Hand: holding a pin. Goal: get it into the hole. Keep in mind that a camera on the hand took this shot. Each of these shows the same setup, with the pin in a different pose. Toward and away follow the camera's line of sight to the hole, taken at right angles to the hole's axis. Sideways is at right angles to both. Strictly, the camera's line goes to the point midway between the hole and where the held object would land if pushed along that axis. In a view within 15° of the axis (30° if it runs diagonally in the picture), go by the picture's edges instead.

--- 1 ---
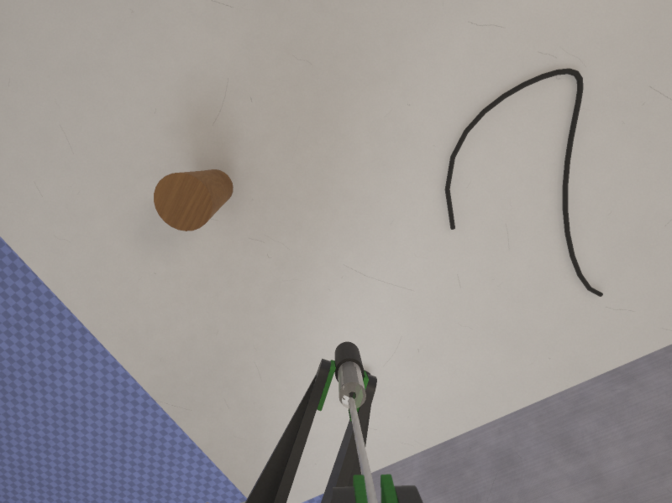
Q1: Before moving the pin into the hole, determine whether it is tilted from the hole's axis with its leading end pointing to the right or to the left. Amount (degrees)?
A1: left, 2°
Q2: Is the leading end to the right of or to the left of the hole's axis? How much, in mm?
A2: left, 0.8 mm
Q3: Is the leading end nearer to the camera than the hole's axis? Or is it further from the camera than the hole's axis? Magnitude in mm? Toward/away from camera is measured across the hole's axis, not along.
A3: further, 0.5 mm

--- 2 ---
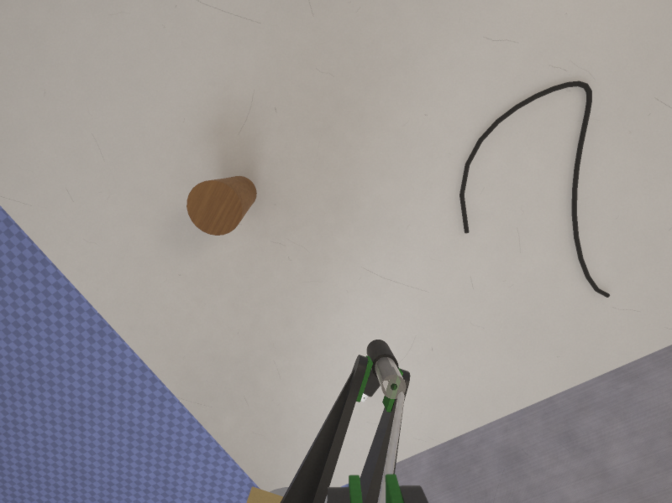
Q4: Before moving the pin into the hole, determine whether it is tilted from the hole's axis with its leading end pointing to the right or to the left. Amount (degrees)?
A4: right, 14°
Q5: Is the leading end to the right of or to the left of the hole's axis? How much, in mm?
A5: right, 2.2 mm
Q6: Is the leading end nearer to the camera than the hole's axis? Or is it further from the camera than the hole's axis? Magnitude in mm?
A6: nearer, 4.3 mm

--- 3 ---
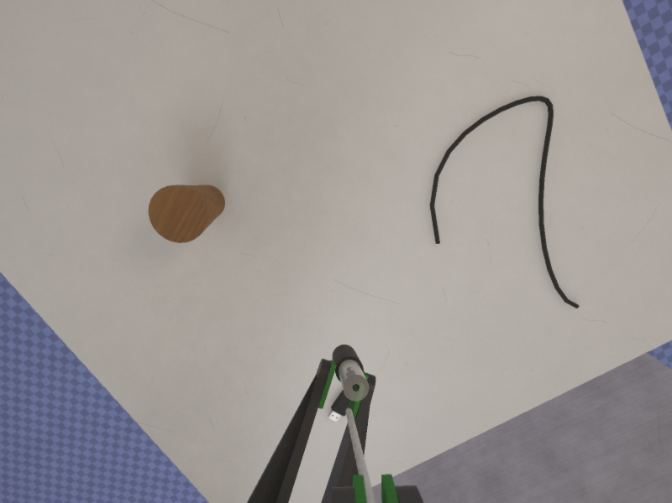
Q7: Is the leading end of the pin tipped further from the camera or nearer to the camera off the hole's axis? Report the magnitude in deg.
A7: 0°
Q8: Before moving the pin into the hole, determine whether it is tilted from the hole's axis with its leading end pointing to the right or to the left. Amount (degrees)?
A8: right, 1°
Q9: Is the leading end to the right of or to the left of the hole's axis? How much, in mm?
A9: left, 5.5 mm
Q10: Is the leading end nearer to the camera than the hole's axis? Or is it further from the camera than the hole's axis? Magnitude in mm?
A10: further, 4.6 mm
